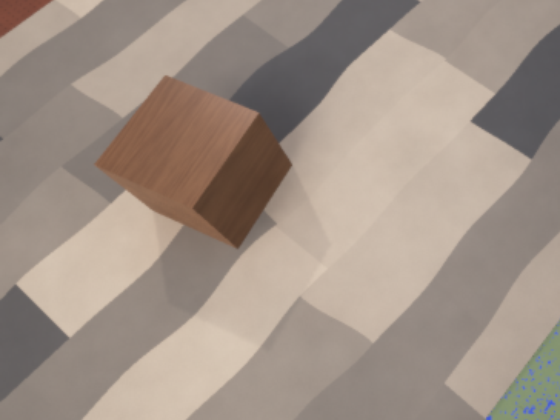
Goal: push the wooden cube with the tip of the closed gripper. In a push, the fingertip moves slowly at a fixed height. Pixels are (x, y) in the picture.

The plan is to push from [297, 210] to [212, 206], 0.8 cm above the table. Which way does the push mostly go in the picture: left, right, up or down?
left

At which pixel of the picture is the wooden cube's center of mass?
[202, 164]

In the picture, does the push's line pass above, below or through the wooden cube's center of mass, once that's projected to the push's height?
Below it

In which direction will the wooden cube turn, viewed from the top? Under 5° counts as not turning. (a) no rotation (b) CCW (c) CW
c
